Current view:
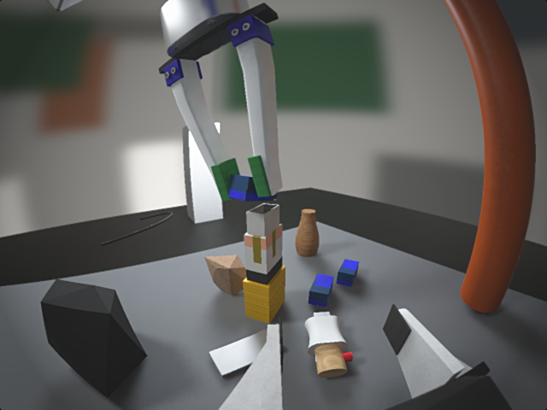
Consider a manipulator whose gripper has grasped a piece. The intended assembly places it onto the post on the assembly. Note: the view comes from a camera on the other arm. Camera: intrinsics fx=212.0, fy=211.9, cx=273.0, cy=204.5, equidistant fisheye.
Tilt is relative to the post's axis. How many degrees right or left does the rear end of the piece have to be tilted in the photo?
8° left.
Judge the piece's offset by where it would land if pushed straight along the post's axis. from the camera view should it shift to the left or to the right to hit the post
to the right
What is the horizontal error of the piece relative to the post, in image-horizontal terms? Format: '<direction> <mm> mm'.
left 8 mm
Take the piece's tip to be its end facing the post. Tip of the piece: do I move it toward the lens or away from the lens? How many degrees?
Away from the lens, 6°
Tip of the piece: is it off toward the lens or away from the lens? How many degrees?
Toward the lens, 6°
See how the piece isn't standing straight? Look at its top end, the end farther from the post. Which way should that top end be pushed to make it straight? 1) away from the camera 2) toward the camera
2
